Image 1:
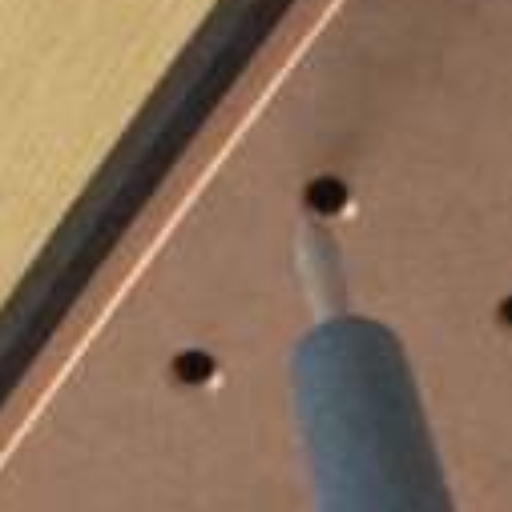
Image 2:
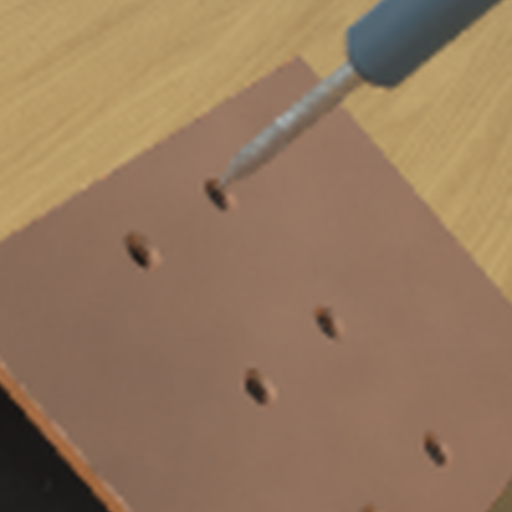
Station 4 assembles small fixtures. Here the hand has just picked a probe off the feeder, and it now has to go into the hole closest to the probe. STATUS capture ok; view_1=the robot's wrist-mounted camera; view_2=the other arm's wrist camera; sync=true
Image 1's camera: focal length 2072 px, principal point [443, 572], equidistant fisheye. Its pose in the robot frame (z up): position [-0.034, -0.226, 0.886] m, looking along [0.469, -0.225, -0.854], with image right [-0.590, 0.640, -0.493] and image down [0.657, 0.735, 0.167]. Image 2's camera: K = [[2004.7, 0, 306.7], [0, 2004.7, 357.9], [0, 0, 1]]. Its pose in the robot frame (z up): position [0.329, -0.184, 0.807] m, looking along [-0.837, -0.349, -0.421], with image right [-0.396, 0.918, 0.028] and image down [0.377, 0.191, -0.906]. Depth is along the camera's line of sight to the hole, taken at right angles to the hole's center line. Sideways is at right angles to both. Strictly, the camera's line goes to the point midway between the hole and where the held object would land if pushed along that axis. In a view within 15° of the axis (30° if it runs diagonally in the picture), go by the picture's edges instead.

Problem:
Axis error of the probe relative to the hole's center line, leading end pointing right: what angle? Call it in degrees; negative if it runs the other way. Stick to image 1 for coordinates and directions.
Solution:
-5.1
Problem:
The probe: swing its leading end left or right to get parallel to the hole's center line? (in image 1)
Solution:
Right
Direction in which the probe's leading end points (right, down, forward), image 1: [-0.17, -0.58, 0.80]
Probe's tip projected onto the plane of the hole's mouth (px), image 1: [308, 208]
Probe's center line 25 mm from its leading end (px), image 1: [336, 323]
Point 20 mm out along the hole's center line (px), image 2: [300, 122]
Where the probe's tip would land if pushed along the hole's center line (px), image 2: [210, 193]
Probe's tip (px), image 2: [217, 186]
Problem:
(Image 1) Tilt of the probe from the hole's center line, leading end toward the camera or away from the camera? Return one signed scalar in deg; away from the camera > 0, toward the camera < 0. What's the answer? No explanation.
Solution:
2.9
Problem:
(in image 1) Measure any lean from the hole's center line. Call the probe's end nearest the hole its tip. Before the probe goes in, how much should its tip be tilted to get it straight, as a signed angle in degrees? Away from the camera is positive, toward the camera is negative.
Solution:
-2.9°
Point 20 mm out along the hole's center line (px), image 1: [334, 293]
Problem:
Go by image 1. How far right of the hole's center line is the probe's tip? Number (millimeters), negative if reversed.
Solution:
-2.2
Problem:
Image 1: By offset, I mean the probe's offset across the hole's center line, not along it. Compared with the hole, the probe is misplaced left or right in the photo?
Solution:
Left
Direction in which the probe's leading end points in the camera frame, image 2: [-0.71, 0.53, 0.46]
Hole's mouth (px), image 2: [221, 195]
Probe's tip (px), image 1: [308, 216]
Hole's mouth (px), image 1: [328, 201]
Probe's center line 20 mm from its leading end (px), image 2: [305, 113]
